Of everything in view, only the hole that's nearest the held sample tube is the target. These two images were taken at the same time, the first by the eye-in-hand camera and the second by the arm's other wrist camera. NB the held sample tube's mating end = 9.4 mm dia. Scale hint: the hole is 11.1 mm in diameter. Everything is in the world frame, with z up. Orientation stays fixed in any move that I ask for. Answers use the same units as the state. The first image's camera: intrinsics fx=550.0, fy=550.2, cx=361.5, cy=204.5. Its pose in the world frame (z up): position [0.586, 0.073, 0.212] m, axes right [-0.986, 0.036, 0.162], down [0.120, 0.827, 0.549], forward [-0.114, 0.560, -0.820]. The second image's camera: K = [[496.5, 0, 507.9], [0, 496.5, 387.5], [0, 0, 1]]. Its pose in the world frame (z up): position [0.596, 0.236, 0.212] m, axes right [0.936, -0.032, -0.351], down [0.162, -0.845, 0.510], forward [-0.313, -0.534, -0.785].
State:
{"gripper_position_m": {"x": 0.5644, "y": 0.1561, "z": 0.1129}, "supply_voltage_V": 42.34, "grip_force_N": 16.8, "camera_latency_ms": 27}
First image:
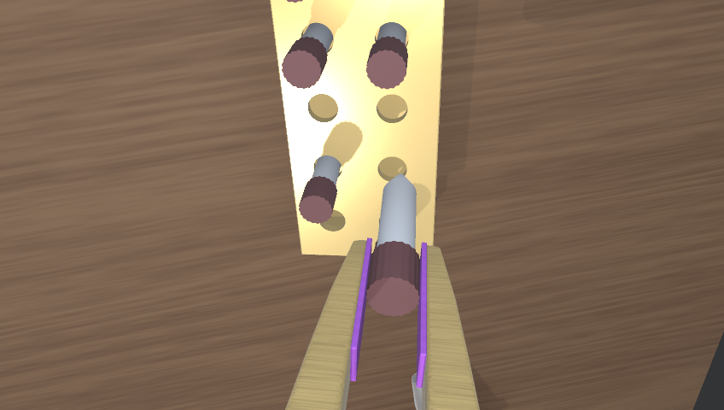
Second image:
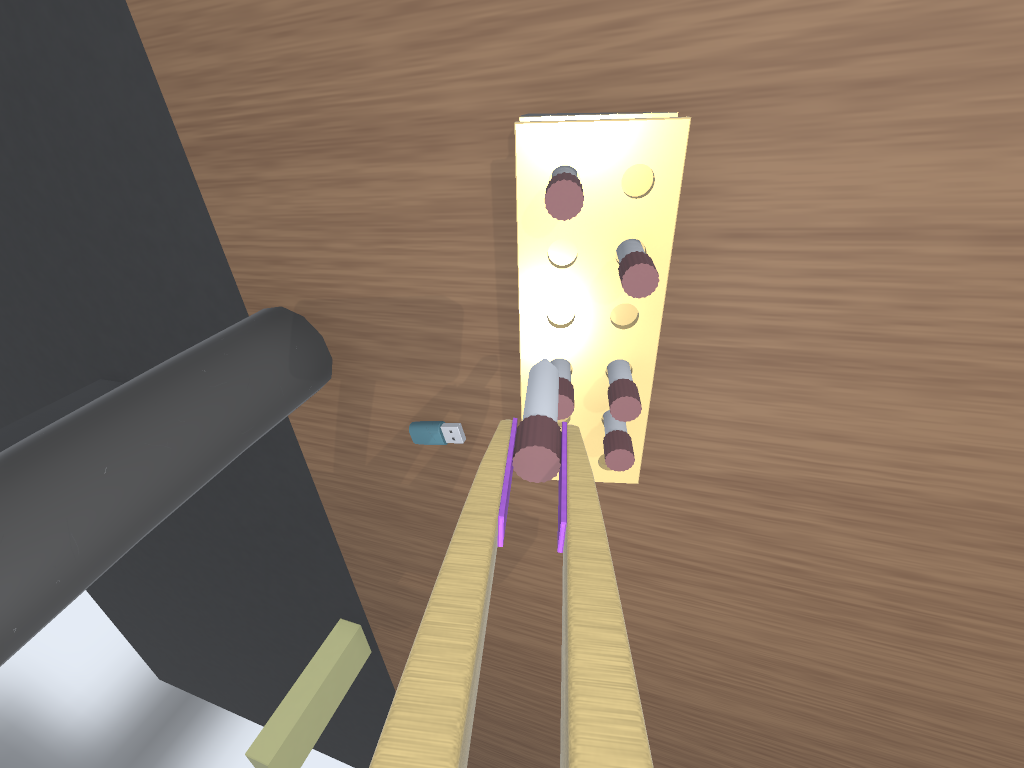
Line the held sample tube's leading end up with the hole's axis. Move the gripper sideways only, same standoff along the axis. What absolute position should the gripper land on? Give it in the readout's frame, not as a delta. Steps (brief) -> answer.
Now at {"x": 0.5644, "y": 0.1561, "z": 0.1129}
Move by {"x": 0.0046, "y": -0.0026, "z": -0.0012}
x: 0.5644 + 0.0046 = 0.5690
y: 0.1561 - 0.0026 = 0.1535
z: 0.1129 - 0.0012 = 0.1117
Answer: {"x": 0.5690, "y": 0.1535, "z": 0.1117}
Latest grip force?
16.8 N
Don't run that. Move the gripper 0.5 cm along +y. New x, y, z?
{"x": 0.5644, "y": 0.1611, "z": 0.1129}
